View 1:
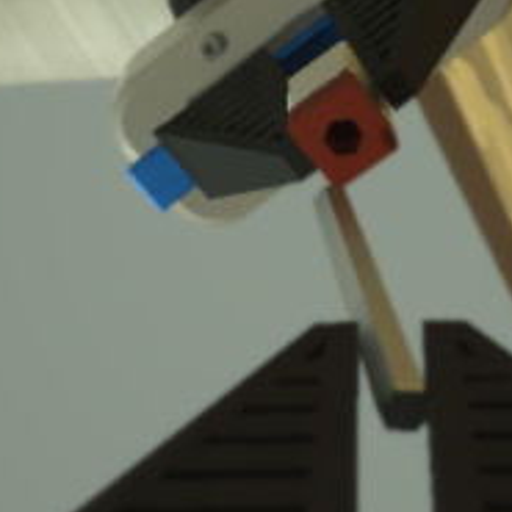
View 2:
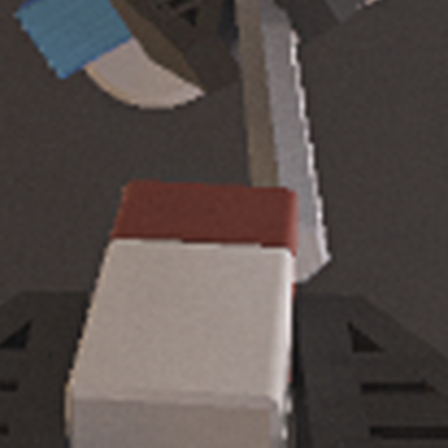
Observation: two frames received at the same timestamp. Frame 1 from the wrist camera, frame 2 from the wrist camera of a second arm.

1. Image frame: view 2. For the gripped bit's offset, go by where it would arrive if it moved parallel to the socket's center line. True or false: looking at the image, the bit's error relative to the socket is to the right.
True
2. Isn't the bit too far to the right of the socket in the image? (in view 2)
Yes
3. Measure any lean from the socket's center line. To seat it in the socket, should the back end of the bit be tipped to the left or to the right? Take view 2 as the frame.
right
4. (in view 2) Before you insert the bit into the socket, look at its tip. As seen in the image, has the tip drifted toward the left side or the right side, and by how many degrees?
The right side, 6 degrees
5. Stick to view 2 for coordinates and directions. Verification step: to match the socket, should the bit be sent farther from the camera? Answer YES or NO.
NO
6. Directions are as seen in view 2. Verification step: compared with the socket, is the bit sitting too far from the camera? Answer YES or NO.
YES
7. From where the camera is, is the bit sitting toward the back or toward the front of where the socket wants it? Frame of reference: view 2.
back
